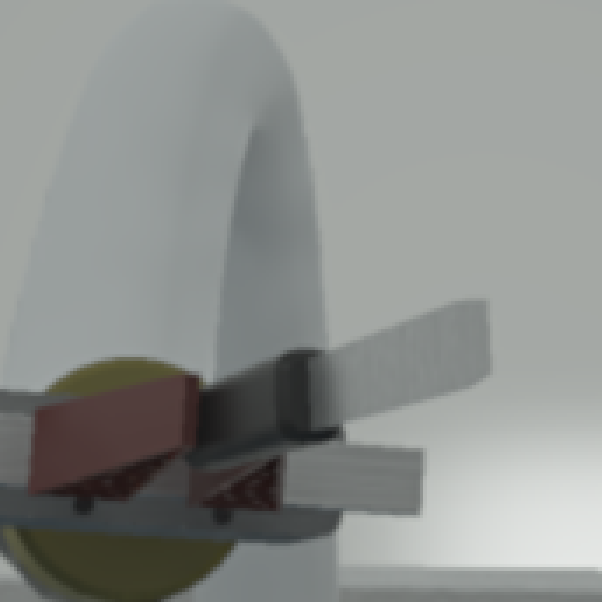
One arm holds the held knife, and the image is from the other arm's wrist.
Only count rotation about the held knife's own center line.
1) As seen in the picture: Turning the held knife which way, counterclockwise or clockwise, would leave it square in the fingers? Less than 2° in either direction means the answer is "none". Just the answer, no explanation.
clockwise
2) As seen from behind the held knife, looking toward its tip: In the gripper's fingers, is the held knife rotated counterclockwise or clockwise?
clockwise
